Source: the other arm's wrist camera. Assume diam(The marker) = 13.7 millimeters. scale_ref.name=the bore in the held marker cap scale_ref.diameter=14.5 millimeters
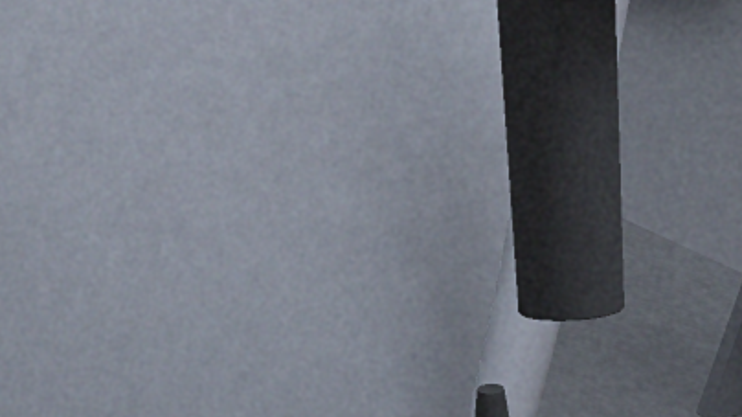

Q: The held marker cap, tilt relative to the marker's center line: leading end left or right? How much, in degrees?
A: 2.7° right
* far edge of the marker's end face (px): (491, 383)
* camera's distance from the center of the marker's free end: 14.3 cm
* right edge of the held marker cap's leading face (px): (624, 307)
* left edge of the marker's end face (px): (477, 388)
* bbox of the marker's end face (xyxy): [477, 383, 504, 393]
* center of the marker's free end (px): (490, 388)
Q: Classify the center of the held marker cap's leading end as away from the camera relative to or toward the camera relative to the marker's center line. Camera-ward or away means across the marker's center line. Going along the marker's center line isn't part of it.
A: away
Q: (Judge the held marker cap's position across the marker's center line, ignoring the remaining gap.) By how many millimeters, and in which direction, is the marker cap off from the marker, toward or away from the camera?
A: 10 mm away from the camera
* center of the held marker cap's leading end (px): (571, 310)
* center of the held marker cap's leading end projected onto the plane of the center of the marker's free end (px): (571, 364)
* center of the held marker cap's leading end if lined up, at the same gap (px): (488, 331)
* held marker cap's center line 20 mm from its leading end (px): (564, 176)
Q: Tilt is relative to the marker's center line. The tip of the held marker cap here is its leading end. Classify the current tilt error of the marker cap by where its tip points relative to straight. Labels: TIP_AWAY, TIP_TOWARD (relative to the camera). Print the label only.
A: TIP_TOWARD
